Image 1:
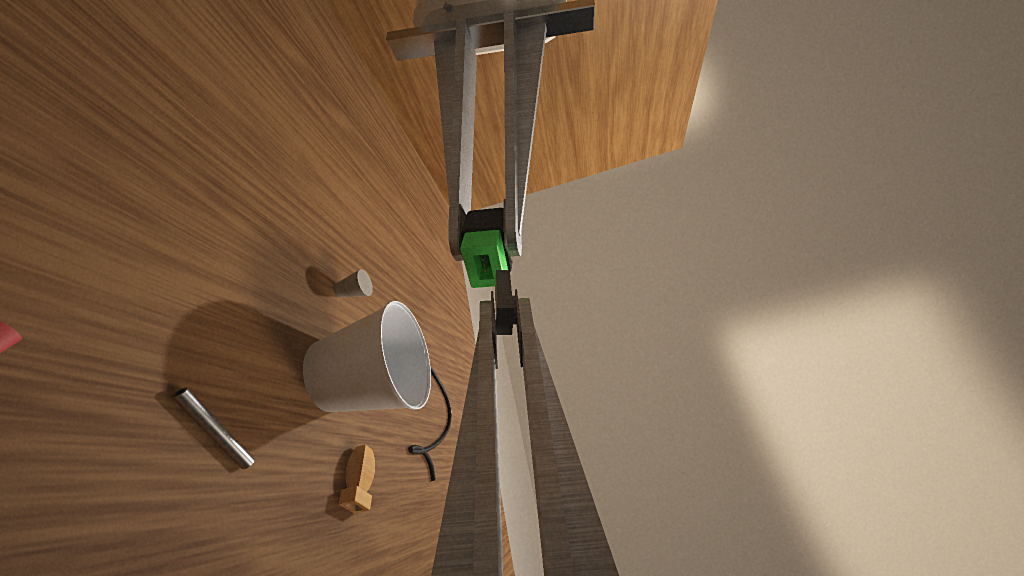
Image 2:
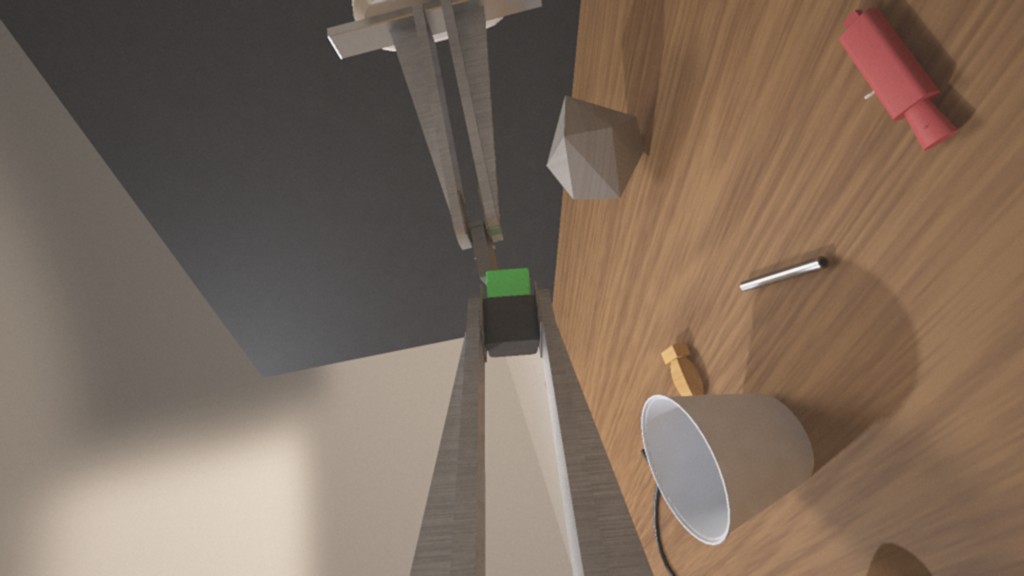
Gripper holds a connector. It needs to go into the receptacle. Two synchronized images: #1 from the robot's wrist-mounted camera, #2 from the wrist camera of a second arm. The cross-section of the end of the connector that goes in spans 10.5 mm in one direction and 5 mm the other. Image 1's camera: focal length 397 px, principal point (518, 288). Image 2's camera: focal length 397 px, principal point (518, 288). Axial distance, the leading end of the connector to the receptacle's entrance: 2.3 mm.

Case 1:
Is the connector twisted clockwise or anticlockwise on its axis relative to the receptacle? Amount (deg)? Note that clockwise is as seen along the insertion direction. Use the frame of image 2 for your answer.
Clockwise, 12°
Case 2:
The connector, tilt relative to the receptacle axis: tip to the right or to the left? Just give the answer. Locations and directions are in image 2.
Right
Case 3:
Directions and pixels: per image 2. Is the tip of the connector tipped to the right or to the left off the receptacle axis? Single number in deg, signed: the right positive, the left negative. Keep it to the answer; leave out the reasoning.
8
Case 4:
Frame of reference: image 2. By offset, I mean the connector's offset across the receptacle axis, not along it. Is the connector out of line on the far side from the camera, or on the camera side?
On the far side from the camera, 5.3 mm.
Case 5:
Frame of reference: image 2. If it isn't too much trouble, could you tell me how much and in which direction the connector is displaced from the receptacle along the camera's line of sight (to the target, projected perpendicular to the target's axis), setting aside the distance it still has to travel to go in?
5.3 mm away from the camera
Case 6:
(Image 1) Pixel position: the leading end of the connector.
(502, 281)
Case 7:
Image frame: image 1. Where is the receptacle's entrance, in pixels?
(483, 267)
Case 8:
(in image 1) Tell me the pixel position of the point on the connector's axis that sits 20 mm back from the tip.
(504, 318)
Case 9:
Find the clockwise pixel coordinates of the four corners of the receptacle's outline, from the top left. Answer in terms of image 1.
(472, 255), (488, 254), (494, 278), (479, 280)
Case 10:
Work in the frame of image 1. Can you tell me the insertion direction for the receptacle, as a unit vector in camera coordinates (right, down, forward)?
[0.06, -0.64, 0.76]
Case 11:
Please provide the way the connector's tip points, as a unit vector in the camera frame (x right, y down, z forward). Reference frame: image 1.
[-0.07, -0.63, 0.78]
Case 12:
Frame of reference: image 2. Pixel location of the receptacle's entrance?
(508, 280)
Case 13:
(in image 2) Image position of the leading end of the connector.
(490, 280)
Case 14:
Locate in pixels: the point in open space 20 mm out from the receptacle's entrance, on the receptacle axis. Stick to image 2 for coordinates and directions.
(504, 228)
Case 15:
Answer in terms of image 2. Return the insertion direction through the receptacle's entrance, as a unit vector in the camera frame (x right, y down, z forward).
[0.08, 0.93, -0.36]
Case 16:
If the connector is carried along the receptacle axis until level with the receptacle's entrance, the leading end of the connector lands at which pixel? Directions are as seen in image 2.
(490, 286)
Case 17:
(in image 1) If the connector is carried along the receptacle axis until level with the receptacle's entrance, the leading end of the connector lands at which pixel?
(502, 277)
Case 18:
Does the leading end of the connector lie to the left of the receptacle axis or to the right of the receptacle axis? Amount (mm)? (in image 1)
Right, 7.5 mm
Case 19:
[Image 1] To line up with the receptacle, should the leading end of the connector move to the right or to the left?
Left
